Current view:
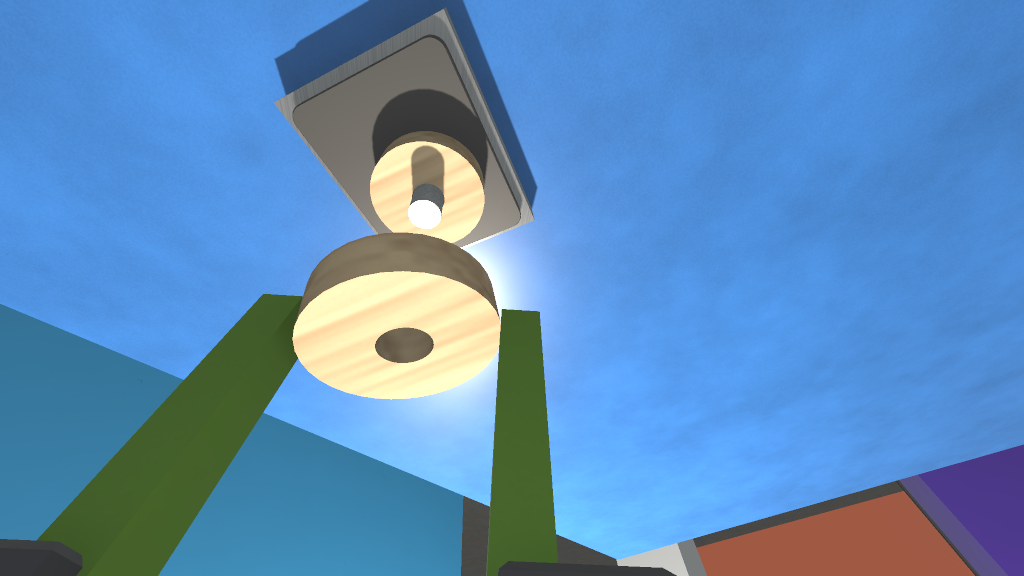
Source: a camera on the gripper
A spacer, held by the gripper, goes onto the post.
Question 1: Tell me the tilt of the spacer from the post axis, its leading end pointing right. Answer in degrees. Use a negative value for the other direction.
-8
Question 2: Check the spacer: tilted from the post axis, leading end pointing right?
No
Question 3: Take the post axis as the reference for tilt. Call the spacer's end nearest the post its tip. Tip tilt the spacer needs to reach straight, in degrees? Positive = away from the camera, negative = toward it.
+2°
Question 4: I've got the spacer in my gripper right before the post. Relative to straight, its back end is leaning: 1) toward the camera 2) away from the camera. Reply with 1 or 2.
2
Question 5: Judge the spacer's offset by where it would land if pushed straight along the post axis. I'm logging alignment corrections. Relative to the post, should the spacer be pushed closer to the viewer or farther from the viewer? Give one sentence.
It should be pushed farther from the viewer.
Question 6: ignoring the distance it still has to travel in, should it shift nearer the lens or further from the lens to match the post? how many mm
further from the lens, 3.6 mm
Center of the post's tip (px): [424, 214]
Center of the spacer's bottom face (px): [405, 305]
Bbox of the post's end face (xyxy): [408, 199, 440, 228]
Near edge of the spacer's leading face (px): [422, 233]
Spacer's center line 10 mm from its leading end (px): [405, 341]
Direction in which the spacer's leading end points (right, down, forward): [-0.19, -0.68, 0.71]
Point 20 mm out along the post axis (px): [416, 249]
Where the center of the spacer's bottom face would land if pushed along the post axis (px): [428, 205]
